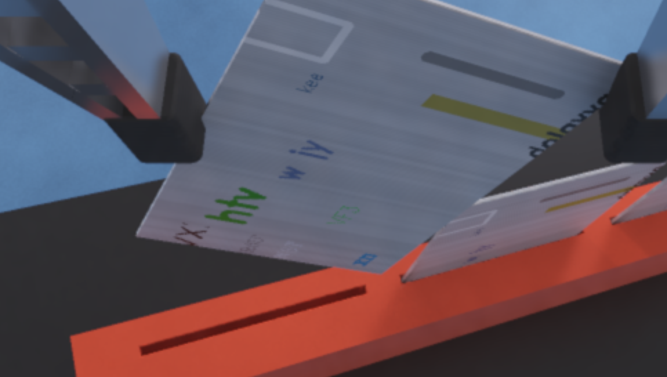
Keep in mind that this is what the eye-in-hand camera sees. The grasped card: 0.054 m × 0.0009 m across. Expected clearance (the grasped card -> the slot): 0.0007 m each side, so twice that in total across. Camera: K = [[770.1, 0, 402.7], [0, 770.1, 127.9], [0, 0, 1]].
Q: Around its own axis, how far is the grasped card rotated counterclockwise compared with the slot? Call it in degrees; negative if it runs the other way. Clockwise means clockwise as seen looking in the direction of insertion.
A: -18
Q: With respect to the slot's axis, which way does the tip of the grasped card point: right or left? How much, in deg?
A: left, 15 degrees
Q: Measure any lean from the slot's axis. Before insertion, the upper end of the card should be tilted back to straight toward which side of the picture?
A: Left
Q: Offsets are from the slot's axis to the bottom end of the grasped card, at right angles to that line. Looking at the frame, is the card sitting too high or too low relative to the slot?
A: Too high
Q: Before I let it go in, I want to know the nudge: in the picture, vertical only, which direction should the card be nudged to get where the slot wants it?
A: Down
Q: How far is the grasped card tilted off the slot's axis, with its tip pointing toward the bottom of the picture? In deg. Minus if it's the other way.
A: +5
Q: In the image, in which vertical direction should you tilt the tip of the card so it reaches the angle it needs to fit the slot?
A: Up
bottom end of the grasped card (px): [266, 255]
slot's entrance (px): [258, 318]
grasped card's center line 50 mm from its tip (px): [367, 146]
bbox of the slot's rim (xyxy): [139, 285, 366, 356]
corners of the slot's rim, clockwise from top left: [139, 346], [364, 285], [366, 293], [141, 356]
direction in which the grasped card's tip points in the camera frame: [-0.46, 0.48, 0.75]
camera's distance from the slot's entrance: 19.5 cm
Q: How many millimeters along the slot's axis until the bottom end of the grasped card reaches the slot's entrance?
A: Unclear from nearly end-on: probably 20 to 40 mm. A side view would help.
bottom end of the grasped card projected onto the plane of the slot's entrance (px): [259, 292]
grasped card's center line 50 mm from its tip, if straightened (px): [286, 156]
